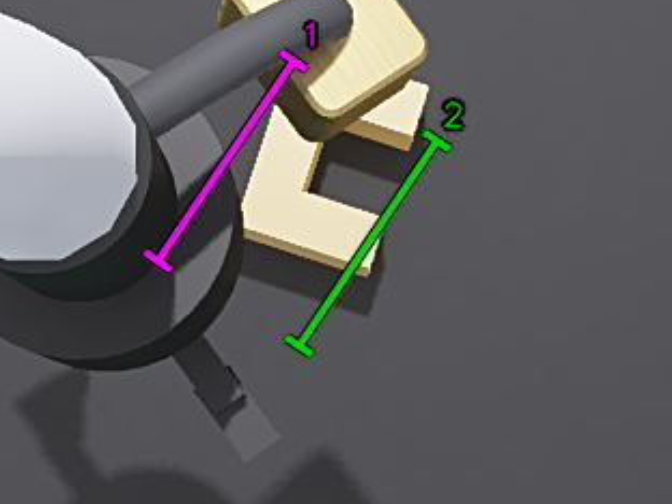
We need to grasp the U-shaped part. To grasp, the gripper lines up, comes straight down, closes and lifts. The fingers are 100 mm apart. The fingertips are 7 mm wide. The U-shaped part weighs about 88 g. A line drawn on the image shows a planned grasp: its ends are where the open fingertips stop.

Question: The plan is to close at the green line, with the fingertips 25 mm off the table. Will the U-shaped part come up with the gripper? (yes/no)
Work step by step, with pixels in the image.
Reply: Open fingertips: [299, 345] and [436, 140]
Way in: clear.
The fingers overlap it by 7 mm from their tips.
Width at the pads: 22 mm
Once gripped, the pads press on it about 10° from head-on.
Weight: about 88 g
Center of mass: [322, 159], 40 mm horizontally from the middle of where it's gripped
The pads can hold that.
Answer: yes
